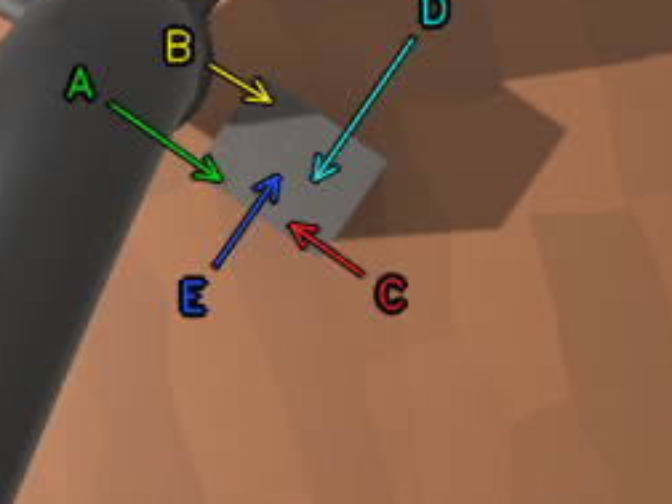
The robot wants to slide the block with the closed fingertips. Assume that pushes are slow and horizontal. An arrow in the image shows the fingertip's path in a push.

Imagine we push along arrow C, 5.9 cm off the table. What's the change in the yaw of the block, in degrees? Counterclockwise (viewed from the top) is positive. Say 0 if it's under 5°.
-16
